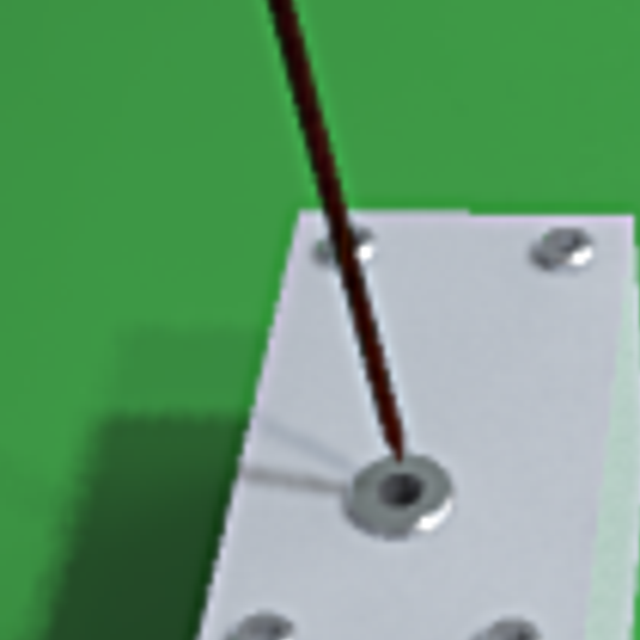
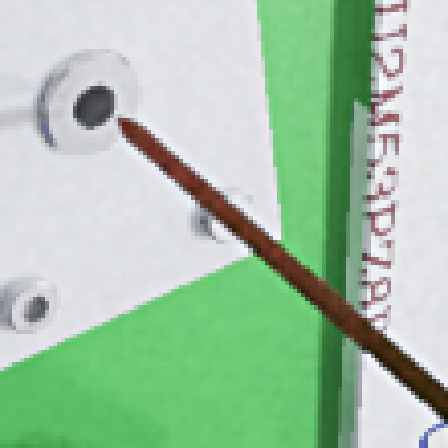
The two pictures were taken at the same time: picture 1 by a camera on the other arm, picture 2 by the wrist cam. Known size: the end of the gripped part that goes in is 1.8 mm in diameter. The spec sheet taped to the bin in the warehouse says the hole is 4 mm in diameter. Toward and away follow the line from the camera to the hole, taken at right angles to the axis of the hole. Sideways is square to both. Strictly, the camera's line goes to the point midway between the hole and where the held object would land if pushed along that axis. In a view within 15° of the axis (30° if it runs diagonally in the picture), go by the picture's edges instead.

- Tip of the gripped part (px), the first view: x=401, y=463
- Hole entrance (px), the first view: x=400, y=490
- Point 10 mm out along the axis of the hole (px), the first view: x=382, y=399
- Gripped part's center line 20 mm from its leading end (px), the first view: x=347, y=256
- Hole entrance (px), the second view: x=95, y=107
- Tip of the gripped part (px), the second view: x=116, y=117
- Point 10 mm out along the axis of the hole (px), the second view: x=158, y=159
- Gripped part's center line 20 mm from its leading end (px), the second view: x=234, y=220
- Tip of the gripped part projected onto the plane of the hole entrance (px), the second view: x=99, y=102
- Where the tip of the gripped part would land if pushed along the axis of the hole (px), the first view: x=405, y=488
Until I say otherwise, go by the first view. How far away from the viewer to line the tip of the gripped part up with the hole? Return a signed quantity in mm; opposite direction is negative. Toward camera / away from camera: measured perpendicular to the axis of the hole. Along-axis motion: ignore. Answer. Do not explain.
-0.1
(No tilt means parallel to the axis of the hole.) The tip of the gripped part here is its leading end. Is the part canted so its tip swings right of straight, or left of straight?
Right
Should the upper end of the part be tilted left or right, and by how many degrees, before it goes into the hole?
Right, 3 degrees
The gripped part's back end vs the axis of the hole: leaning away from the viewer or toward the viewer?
Away
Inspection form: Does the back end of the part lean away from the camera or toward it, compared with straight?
The back end leans 5° away from the camera.
